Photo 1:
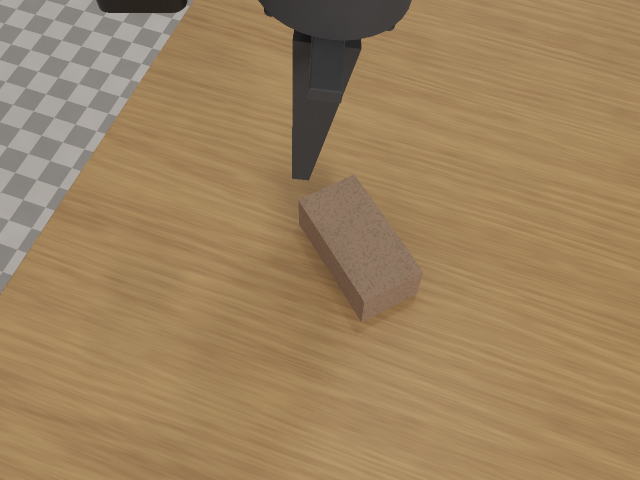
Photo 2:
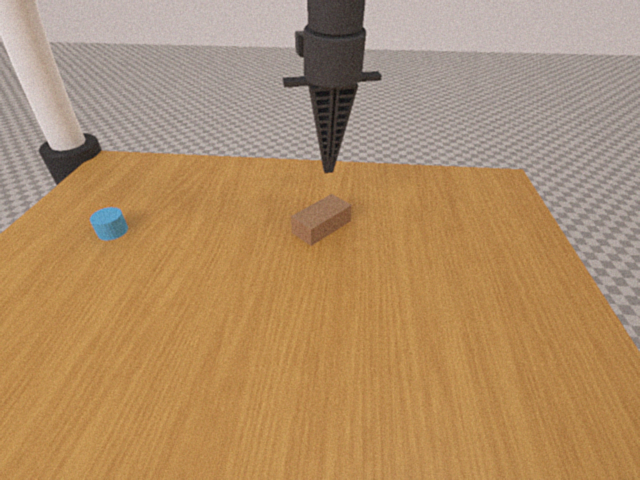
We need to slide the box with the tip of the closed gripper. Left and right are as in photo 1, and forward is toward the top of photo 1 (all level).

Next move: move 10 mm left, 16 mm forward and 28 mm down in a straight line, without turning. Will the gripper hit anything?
No.
